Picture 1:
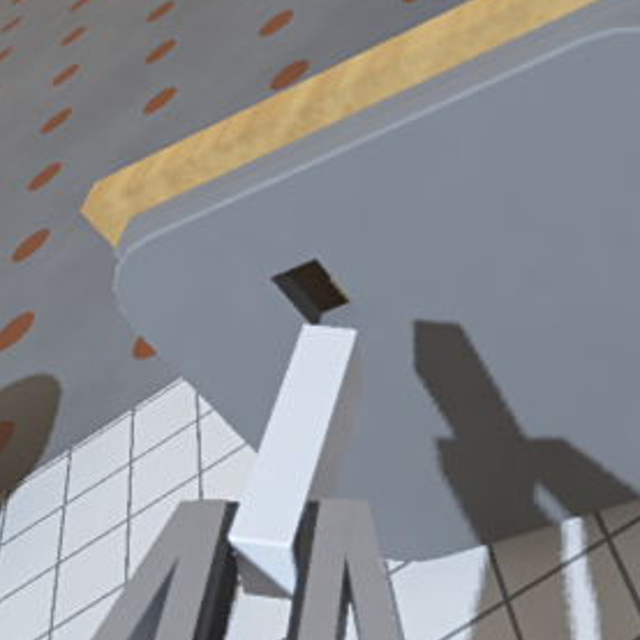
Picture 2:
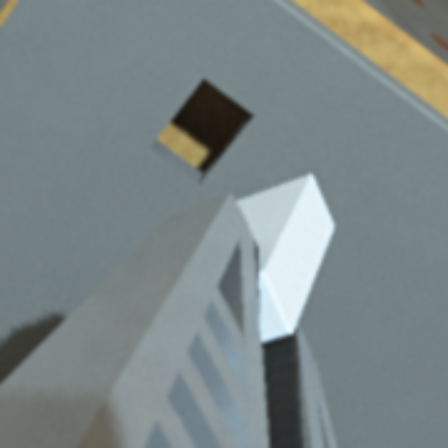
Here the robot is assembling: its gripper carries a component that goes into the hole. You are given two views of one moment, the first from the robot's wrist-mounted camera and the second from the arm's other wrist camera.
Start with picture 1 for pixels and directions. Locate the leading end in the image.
(334, 355)
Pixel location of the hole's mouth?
(316, 296)
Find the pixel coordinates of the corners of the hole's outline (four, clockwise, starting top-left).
(269, 277), (315, 258), (362, 314), (317, 332)
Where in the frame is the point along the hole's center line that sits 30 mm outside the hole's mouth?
(272, 479)
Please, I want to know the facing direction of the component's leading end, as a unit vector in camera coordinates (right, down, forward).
[0.14, -0.64, 0.76]
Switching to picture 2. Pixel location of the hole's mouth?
(201, 132)
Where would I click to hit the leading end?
(280, 214)
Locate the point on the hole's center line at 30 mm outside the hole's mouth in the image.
(156, 233)
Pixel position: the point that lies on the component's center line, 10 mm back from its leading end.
(262, 248)
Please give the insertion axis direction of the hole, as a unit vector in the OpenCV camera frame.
[0.09, -0.26, 0.96]
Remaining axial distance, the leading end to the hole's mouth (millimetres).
20 mm
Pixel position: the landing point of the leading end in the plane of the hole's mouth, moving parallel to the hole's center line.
(294, 149)
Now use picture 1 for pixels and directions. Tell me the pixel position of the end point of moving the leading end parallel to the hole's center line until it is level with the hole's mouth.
(358, 243)
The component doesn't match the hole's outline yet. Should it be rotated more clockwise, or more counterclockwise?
It should be rotated more counterclockwise.
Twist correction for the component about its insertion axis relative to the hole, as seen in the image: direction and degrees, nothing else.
counterclockwise 29.4°
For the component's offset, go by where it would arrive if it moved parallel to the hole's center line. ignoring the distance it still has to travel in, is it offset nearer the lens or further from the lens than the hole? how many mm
nearer the lens, 10 mm
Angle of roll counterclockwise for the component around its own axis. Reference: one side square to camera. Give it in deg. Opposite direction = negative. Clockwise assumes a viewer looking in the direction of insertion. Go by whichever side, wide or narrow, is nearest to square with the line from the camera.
16.7
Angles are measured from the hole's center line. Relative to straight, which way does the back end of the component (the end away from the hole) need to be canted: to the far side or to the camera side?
Camera side
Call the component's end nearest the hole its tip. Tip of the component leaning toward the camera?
Yes
